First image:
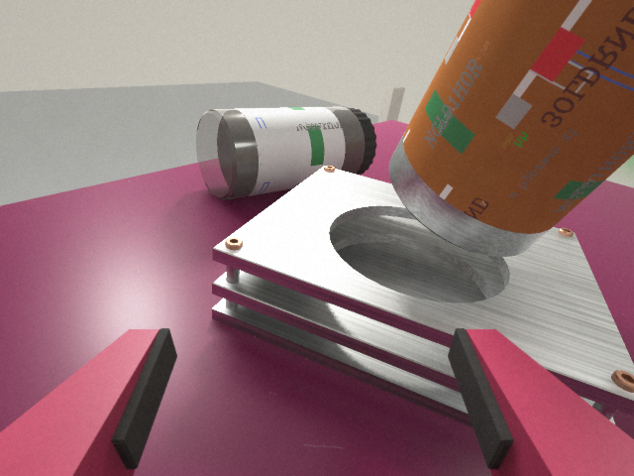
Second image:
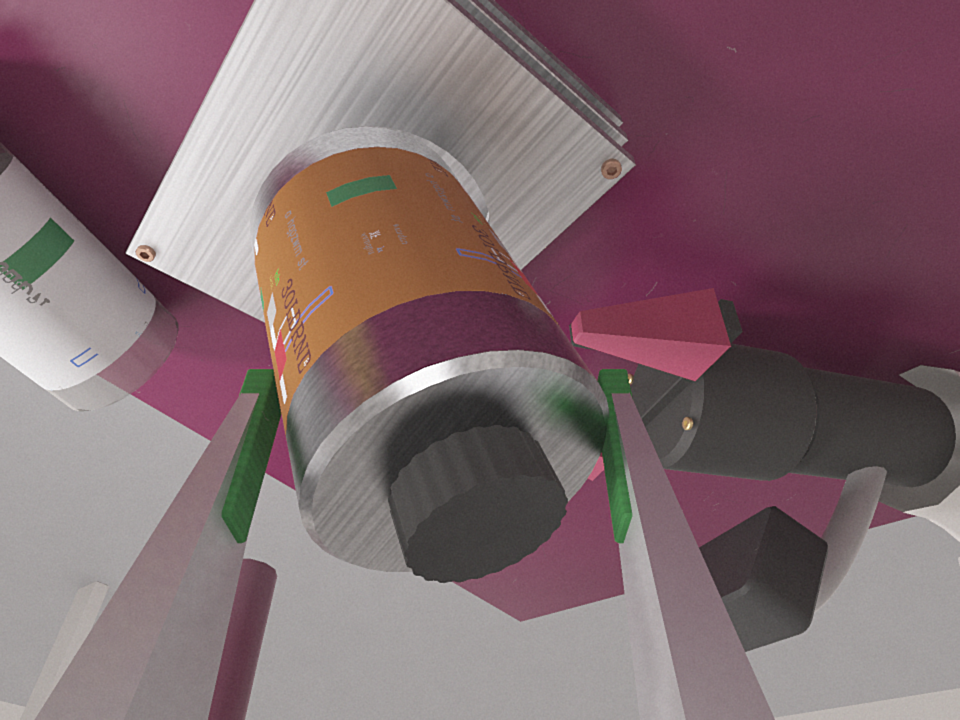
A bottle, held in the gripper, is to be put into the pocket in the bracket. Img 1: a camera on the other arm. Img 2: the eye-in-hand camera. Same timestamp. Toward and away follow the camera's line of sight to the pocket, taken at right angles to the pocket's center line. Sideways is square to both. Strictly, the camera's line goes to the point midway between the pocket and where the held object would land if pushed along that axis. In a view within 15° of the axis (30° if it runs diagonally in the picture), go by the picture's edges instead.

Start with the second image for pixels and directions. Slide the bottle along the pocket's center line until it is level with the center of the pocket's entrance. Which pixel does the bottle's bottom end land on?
[370, 190]
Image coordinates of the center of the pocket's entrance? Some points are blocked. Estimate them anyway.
[382, 229]
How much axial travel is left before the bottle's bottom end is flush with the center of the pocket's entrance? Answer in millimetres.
21 mm
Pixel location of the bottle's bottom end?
[362, 229]
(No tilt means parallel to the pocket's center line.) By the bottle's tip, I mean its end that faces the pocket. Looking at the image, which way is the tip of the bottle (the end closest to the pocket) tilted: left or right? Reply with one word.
left
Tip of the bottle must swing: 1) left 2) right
2
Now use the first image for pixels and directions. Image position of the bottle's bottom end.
[460, 196]
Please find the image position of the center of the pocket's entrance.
[416, 245]
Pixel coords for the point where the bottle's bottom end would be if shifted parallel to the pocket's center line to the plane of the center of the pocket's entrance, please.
[444, 241]
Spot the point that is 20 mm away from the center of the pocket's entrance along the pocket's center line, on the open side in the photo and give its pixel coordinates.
[430, 201]
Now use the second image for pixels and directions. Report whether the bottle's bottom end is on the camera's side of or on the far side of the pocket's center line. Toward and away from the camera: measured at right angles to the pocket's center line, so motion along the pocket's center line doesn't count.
Camera's side
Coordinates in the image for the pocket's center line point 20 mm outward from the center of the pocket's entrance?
[375, 265]
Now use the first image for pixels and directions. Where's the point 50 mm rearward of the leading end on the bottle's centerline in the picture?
[548, 82]
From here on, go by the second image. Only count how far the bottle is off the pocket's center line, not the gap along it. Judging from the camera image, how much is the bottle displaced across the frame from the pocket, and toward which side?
6 mm toward the left
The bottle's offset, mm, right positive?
-6 mm
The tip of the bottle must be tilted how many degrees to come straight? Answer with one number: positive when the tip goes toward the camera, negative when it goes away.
+9°
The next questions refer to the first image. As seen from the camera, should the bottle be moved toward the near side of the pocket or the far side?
near
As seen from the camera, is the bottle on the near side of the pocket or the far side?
far
